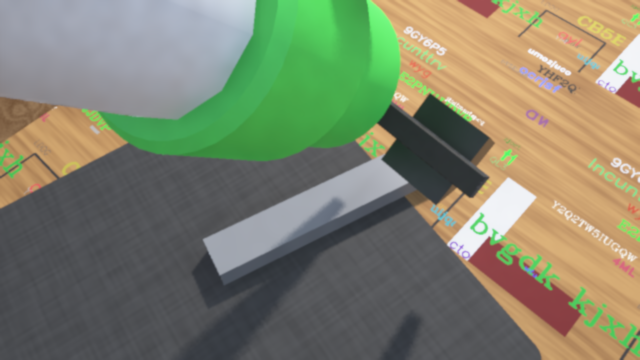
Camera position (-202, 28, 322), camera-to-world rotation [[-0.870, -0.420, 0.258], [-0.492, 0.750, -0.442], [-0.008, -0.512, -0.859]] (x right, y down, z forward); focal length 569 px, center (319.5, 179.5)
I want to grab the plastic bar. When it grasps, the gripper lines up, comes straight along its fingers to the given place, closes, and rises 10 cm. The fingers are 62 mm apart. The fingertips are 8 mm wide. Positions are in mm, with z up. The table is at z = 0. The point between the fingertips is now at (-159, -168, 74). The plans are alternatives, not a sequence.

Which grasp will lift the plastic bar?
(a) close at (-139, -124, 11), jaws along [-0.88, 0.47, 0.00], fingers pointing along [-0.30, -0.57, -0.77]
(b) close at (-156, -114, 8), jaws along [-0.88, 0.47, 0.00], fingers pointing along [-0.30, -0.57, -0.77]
(a)

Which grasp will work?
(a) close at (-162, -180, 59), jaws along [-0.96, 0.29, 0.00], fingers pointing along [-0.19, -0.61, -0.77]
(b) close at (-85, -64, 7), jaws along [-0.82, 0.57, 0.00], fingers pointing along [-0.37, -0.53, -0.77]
(b)
